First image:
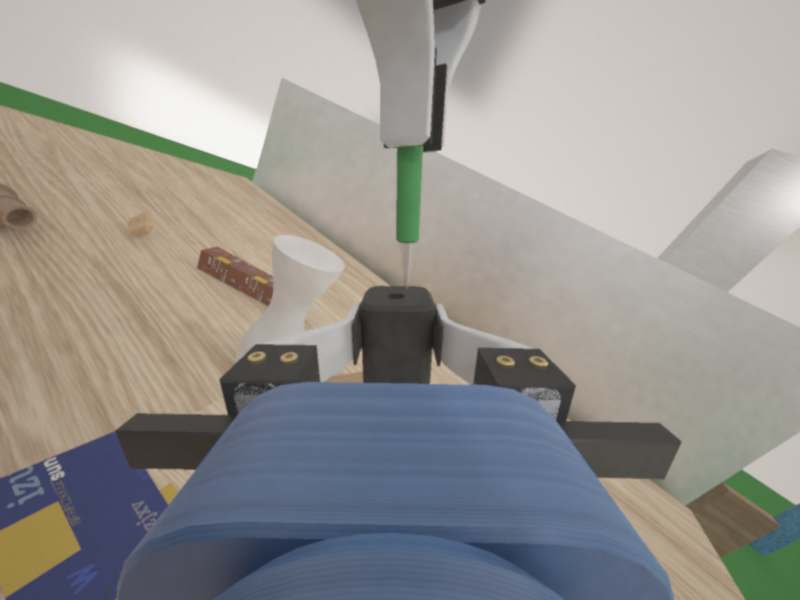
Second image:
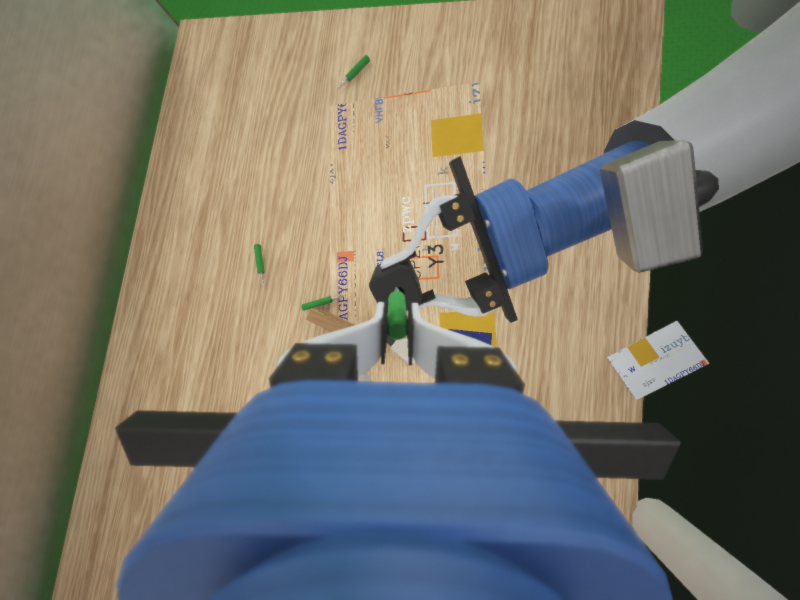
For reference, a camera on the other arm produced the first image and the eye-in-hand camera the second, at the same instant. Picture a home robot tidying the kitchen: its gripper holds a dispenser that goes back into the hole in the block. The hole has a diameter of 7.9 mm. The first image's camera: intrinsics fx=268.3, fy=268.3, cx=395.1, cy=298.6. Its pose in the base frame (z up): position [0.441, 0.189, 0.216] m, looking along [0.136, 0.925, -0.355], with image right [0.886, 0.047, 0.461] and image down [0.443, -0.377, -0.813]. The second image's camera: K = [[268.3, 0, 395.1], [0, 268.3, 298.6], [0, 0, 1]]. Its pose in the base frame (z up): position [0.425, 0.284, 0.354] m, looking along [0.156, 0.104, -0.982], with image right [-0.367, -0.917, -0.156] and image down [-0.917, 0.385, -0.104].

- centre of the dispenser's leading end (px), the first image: x=406, y=289
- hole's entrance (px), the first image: x=395, y=296
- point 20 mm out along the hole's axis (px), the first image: x=396, y=250
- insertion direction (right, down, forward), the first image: [-0.01, 0.94, 0.33]
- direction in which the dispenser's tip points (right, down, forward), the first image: [-0.01, 0.94, 0.35]
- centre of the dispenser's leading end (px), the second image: x=396, y=288
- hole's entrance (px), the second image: x=398, y=292
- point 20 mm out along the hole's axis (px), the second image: x=398, y=302
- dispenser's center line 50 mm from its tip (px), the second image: x=397, y=318
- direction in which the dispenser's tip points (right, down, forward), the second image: [0.00, -0.33, 0.94]
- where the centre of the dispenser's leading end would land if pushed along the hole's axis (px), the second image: x=396, y=286
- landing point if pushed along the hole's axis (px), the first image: x=406, y=296
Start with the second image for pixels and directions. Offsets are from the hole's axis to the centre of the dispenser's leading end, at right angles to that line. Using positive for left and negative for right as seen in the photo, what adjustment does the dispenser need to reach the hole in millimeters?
-2 mm
